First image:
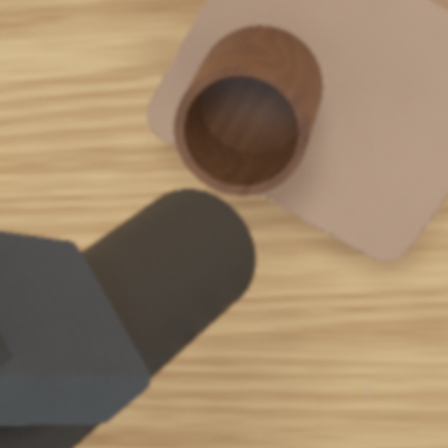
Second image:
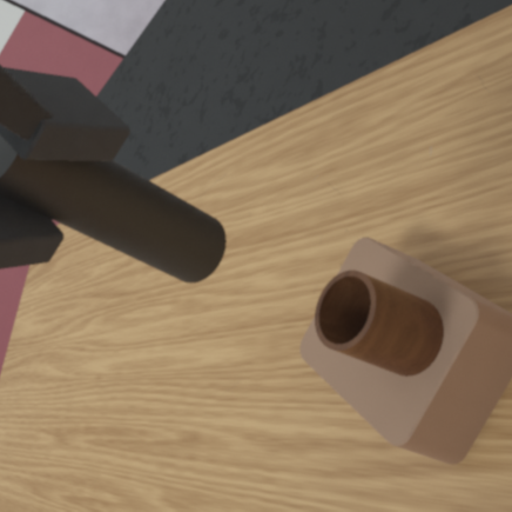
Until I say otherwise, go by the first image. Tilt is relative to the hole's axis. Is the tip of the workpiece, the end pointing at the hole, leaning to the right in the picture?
Yes

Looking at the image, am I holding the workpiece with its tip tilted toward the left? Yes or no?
No

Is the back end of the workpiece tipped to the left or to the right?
left

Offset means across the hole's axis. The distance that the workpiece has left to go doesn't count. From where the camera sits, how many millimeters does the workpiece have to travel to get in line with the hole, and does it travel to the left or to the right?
0.9 mm, to the left
